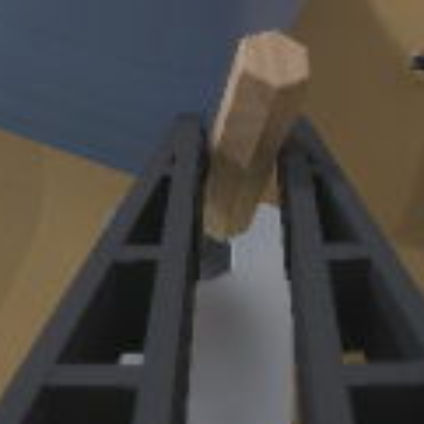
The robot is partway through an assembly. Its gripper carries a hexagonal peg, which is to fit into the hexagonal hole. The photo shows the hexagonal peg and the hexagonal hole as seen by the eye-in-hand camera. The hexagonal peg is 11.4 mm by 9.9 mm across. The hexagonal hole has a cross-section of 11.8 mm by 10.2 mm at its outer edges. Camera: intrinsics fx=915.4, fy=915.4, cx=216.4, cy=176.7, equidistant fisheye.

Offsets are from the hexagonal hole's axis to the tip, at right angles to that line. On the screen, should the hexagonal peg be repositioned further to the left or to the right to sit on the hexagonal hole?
It should be repositioned further to the left.

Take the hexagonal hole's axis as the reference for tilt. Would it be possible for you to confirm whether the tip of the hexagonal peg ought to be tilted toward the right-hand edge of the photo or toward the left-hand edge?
It ought to be tilted toward the right-hand edge.

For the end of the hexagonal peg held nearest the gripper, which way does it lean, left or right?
right

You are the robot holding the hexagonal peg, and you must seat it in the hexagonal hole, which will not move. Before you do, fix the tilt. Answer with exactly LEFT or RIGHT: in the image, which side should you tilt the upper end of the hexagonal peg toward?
LEFT

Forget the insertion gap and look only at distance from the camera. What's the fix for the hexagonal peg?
Move it away from the camera.

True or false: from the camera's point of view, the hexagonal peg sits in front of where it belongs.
True

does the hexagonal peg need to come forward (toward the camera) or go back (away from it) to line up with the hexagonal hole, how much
back, 1.4 mm

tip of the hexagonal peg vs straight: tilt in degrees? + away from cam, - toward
-3°
